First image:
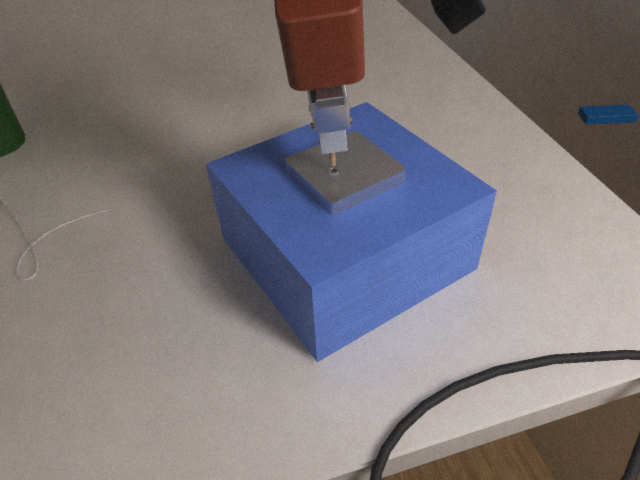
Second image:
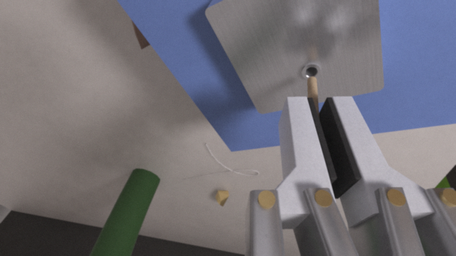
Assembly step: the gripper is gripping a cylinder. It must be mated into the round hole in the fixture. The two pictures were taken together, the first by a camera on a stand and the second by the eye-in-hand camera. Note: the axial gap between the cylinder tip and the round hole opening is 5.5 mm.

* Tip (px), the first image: (332, 164)
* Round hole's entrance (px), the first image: (333, 170)
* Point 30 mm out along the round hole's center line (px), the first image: (332, 134)
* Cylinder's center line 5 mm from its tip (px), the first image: (332, 158)
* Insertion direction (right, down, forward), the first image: [0.04, 0.71, 0.70]
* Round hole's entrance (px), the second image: (311, 72)
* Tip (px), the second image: (311, 80)
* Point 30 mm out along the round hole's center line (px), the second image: (312, 116)
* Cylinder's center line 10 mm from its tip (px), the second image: (312, 94)
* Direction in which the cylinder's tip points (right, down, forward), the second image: [0.19, -0.77, 0.62]
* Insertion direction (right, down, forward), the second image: [0.21, -0.74, 0.64]
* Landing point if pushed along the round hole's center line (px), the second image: (311, 73)
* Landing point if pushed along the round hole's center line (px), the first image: (333, 170)
